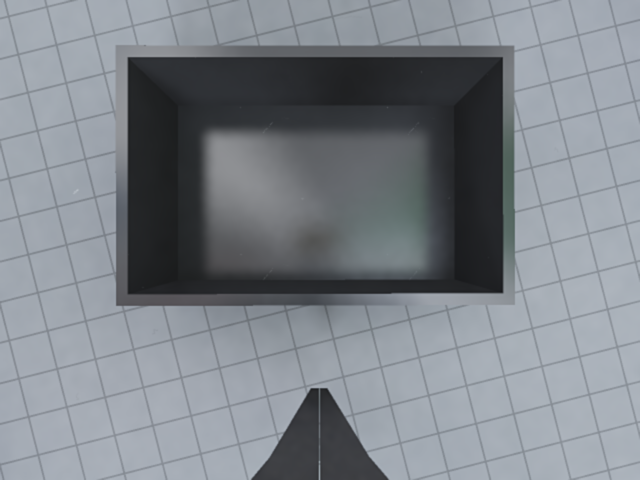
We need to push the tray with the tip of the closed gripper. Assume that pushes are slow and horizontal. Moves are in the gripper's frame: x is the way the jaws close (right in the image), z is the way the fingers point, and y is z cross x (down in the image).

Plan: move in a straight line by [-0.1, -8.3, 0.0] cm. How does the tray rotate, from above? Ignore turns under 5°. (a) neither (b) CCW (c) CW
a

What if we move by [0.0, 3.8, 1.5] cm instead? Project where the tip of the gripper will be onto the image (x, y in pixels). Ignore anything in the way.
[319, 461]

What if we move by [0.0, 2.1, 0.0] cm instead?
[319, 446]
